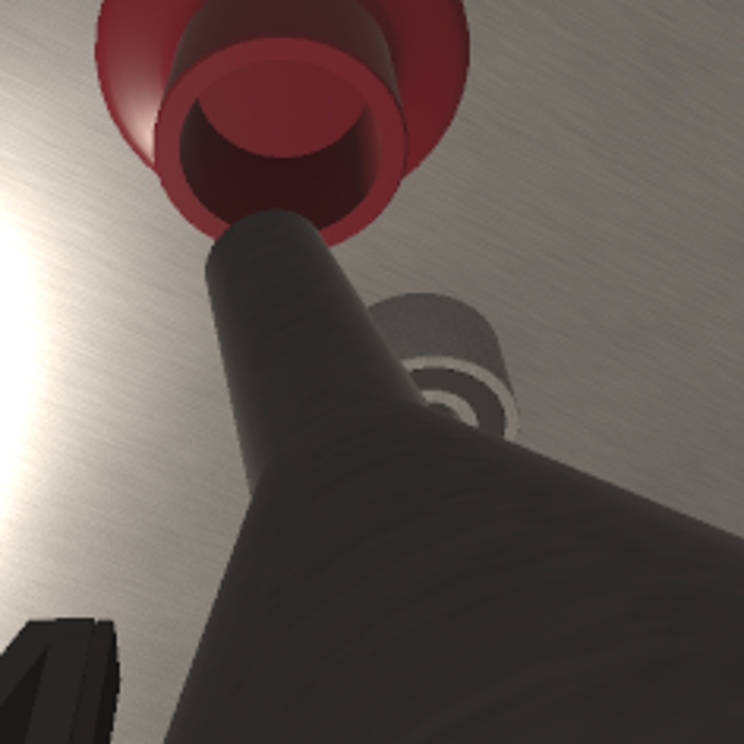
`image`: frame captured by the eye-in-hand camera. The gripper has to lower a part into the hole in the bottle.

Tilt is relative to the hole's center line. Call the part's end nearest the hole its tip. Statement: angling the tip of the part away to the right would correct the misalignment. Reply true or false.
true
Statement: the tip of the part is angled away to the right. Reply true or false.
false
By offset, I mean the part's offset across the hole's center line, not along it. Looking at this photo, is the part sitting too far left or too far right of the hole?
It's sitting too far left.
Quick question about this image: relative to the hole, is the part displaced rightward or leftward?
It's displaced leftward.
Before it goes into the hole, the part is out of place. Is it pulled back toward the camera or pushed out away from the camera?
Pushed out
